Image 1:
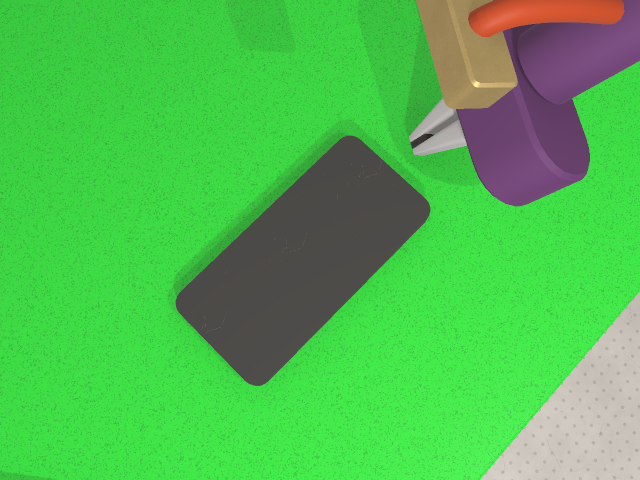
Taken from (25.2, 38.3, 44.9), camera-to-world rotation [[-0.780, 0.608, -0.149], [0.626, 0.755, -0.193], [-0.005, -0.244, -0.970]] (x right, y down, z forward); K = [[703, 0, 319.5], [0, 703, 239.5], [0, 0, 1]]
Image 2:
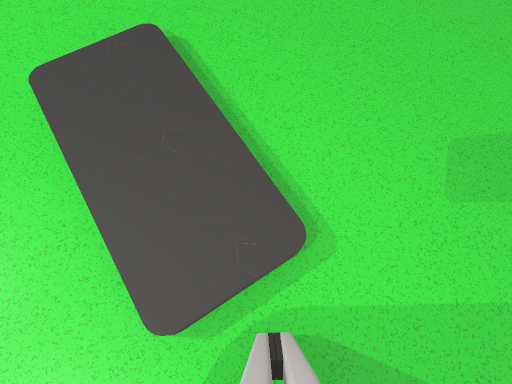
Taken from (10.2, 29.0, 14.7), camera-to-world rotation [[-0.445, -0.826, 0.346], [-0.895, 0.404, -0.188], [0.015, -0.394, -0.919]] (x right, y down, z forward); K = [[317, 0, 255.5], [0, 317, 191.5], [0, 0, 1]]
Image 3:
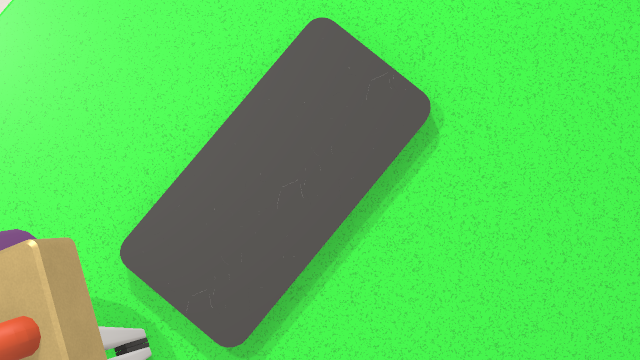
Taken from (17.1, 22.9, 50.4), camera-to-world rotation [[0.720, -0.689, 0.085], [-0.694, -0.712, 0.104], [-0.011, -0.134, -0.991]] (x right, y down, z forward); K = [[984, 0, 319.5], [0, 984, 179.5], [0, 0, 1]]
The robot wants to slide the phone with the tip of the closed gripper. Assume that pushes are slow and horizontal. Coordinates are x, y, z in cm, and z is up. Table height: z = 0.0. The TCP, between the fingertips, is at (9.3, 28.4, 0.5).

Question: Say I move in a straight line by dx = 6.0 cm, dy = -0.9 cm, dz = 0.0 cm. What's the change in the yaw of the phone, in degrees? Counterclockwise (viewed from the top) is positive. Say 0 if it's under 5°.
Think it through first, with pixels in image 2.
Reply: The push goes from (273, 341) to (231, 208).
In image 2, it goes mostly up.
The center of mass is at (156, 151).
The push's line passes right of the center of mass.
Pushing up, right of the center of mass, turns it counterclockwise.
Answer: 7

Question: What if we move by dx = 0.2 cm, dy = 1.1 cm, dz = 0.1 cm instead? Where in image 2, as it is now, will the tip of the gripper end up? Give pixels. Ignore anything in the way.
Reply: (247, 351)
